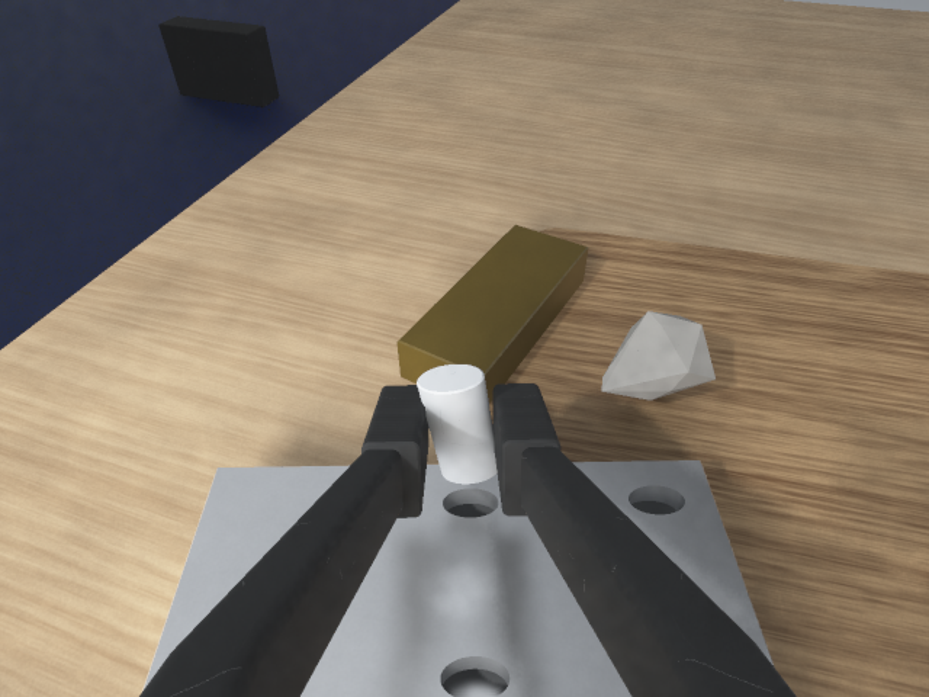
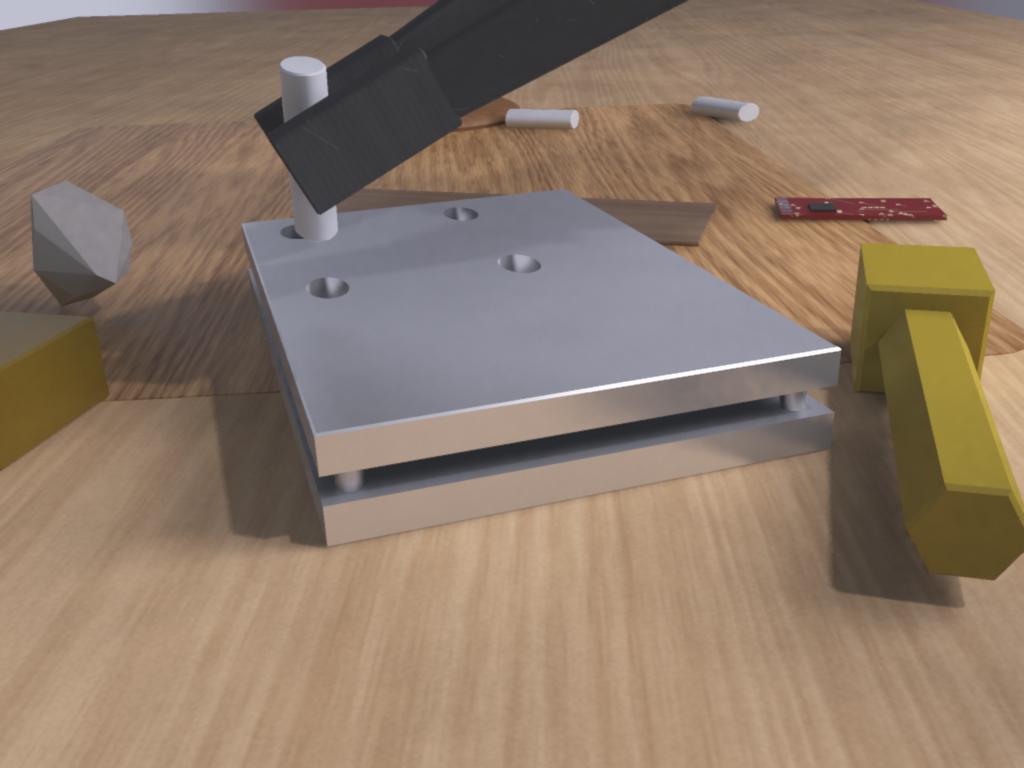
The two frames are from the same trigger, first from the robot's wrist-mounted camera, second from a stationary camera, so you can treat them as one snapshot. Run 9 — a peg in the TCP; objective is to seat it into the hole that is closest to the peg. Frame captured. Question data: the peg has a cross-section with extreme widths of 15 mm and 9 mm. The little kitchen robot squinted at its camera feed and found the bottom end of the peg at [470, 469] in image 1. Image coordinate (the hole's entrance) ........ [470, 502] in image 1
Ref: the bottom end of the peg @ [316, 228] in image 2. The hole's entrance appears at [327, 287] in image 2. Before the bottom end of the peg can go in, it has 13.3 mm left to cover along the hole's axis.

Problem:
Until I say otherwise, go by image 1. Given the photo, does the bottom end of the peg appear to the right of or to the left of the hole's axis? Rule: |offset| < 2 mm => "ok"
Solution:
ok
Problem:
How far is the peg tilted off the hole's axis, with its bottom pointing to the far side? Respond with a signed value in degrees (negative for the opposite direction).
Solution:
+1
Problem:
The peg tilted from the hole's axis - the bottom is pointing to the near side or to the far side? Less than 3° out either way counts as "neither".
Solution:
neither
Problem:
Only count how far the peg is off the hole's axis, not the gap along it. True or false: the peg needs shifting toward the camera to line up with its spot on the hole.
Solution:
True
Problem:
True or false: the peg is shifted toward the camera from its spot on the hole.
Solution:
False
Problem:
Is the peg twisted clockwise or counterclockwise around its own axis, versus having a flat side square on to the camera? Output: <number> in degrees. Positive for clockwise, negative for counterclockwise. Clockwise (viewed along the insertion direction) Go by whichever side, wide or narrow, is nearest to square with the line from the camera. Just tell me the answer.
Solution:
+9
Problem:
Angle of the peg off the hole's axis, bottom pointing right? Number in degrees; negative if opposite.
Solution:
+8
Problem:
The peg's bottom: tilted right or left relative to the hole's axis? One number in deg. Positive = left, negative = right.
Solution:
-8
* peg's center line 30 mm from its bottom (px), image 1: [453, 391]
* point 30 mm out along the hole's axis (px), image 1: [470, 431]
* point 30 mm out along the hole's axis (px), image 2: [312, 150]
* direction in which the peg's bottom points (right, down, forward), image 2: [-0.02, 0.86, 0.51]
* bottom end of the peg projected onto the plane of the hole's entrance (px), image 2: [322, 288]
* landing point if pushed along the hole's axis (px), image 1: [470, 499]
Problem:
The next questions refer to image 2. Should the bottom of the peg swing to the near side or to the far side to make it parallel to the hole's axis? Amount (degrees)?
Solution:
near side, 8°
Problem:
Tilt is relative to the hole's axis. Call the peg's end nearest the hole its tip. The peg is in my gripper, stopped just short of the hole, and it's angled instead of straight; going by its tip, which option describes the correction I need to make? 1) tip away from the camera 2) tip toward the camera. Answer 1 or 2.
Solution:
2
